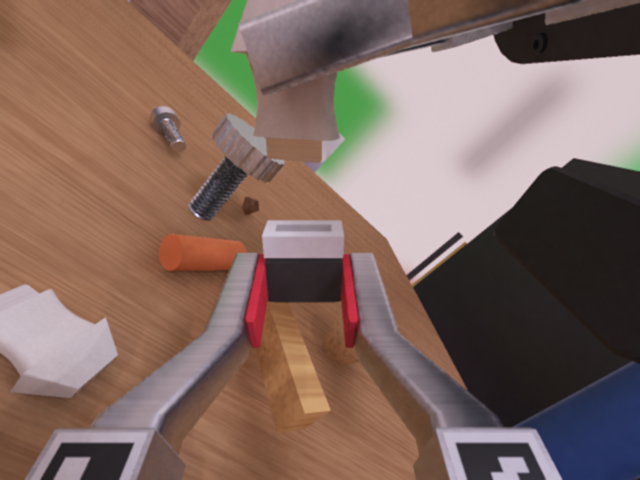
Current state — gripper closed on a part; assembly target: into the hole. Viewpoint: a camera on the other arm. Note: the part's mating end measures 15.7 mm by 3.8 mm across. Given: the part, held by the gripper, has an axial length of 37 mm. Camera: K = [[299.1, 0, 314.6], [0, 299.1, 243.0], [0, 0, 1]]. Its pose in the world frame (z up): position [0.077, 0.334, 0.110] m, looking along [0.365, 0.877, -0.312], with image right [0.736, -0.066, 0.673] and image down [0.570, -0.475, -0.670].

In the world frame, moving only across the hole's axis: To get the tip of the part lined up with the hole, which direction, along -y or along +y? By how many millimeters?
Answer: 3 mm -y
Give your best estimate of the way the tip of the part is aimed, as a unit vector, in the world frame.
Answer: [0.67, 0.00, -0.74]
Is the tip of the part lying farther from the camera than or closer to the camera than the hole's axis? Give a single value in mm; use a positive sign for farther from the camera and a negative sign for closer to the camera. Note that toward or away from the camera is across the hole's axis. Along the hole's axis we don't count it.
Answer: +3
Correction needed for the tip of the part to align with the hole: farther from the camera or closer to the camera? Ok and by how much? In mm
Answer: 3 mm closer
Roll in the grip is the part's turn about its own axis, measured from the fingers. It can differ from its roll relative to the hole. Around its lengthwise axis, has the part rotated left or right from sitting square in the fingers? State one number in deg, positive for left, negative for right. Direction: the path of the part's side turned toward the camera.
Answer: +20
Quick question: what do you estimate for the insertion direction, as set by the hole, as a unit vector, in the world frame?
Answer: [0.67, 0.00, -0.74]
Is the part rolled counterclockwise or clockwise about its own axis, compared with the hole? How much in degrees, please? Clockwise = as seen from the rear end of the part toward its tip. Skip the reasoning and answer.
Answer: 20° clockwise
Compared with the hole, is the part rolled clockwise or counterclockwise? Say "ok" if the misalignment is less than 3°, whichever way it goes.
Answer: clockwise
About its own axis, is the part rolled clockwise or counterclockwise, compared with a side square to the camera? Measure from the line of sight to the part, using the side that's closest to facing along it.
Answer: clockwise
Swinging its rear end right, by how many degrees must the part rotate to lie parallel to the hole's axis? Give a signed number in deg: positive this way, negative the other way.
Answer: 0
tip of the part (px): (296, 159)
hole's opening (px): (303, 227)
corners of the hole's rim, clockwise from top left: (276, 224), (331, 224), (332, 231), (275, 231)
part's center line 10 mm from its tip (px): (295, 119)
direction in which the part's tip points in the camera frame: [0.00, 0.88, 0.48]
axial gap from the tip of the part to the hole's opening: 19 mm
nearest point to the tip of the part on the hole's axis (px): (302, 161)
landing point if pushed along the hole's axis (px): (298, 224)
